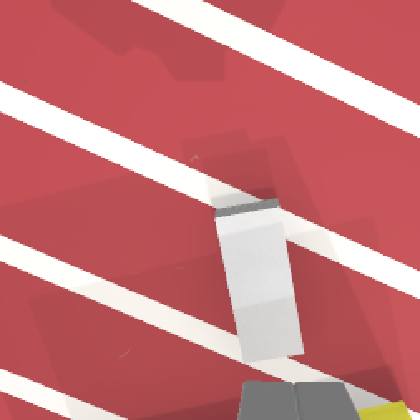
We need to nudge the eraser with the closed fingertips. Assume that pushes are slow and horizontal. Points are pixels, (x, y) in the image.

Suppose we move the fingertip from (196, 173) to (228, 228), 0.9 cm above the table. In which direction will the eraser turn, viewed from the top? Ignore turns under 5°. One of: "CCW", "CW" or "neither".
neither
